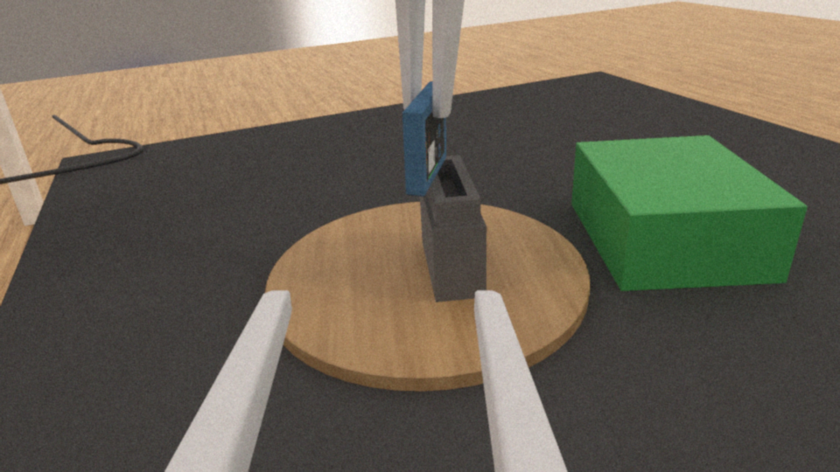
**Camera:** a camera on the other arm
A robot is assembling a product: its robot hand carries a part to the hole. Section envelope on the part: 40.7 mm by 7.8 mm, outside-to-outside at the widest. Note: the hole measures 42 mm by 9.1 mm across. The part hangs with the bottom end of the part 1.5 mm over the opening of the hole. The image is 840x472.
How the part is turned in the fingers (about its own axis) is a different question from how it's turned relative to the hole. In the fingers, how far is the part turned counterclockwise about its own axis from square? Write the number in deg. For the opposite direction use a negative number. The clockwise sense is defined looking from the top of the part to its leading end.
+30.9
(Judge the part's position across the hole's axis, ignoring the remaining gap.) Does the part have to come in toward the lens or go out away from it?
out
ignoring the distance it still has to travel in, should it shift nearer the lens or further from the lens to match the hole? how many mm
further from the lens, 2.0 mm
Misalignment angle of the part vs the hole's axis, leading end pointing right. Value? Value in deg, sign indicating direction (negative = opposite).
-1.2
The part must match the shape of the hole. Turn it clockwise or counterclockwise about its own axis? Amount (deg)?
20.6° counterclockwise
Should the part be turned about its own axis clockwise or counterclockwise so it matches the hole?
Counterclockwise
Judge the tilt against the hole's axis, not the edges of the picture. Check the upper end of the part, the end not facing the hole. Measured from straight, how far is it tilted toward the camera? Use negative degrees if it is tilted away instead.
1.9°
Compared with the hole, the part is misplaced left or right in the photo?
Left
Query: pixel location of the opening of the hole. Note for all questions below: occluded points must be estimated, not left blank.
(448, 176)
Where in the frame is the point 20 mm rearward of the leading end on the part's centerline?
(426, 133)
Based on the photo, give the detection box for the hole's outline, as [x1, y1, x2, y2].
[432, 159, 467, 197]
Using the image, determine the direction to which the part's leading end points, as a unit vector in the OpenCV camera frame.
[0.03, 0.87, 0.49]
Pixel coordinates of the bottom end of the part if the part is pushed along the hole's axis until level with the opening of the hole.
(427, 179)
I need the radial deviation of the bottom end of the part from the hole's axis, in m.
0.0096
